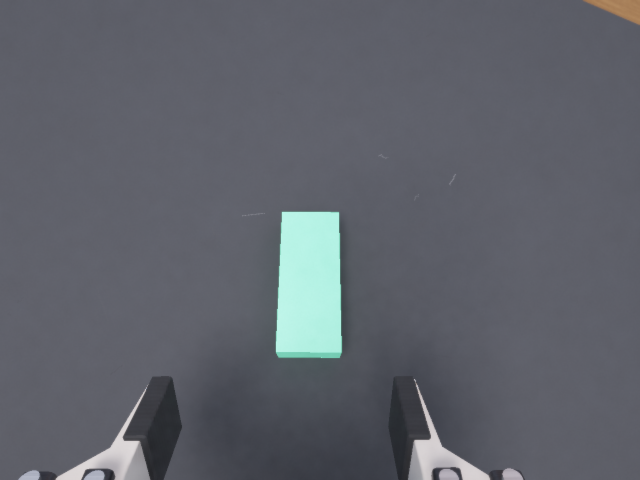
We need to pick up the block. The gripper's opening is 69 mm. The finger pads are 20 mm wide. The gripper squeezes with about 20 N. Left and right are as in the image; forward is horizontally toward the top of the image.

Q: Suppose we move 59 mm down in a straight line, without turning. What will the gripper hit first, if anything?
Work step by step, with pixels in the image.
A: Path of the gripper's tip: (284, 402) to (293, 408)
Height above the table: 61 mm to 2 mm
After 53 mm, a finger hits the table at (381, 427).
Answer: The table
